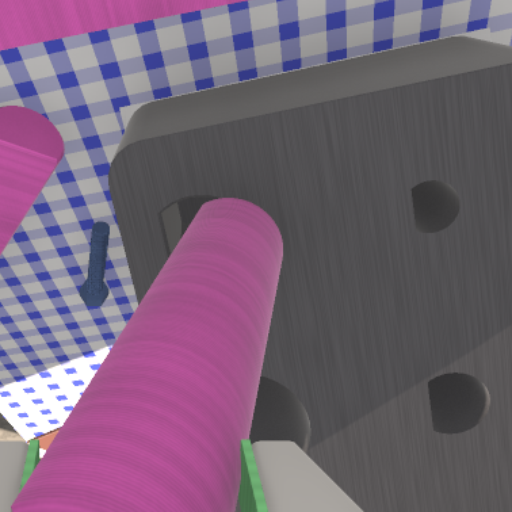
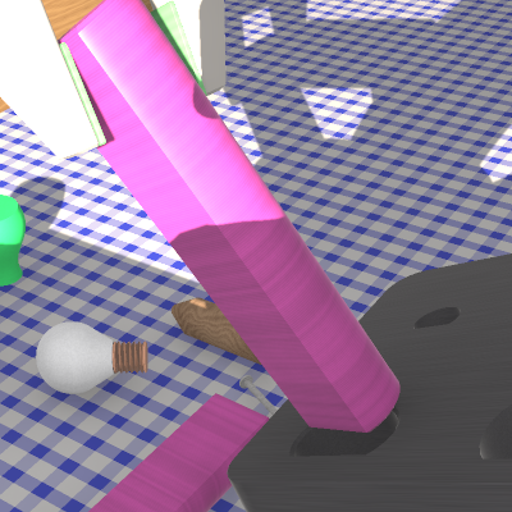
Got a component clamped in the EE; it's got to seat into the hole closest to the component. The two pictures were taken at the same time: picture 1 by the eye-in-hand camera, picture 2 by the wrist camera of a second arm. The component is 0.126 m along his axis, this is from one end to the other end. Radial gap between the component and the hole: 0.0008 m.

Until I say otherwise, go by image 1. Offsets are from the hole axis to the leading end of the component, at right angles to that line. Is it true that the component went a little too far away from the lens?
No

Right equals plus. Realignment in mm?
-9 mm

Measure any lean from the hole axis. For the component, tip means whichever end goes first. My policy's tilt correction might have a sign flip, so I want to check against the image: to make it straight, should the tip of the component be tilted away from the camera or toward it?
The tip should be tilted toward the camera.

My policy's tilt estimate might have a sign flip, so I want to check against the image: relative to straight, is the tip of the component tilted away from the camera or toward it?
The tip is tilted away from the camera.

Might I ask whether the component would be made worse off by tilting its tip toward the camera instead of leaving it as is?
No

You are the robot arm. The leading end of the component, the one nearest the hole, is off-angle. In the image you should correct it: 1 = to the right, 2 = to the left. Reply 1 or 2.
2

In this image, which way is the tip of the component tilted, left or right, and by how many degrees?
Right, 11 degrees

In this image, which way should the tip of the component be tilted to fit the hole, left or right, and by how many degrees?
Left, 11 degrees

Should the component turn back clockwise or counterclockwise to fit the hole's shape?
counterclockwise
